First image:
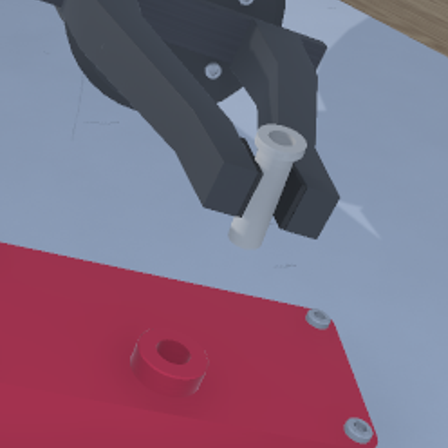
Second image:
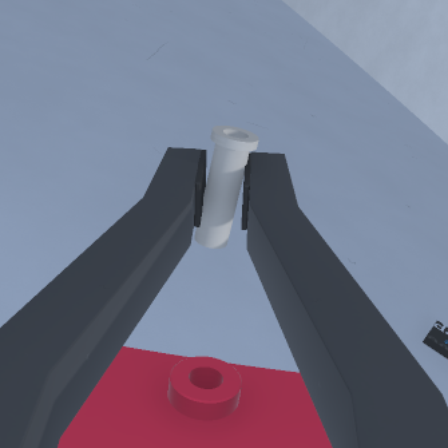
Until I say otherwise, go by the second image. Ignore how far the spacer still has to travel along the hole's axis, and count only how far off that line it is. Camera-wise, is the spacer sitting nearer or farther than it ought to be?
farther
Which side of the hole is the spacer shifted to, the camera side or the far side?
The far side, 3.4 mm.
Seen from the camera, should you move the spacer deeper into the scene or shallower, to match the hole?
Shallower
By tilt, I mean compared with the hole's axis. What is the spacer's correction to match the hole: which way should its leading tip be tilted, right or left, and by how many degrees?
Right, 5 degrees
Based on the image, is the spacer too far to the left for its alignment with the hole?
Yes
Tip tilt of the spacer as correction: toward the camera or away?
As correction, the tip should be tilted 4° away from the camera.
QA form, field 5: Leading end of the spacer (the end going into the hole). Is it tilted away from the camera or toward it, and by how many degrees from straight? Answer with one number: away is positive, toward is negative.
-4°
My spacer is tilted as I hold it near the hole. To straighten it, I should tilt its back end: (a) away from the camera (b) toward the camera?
b
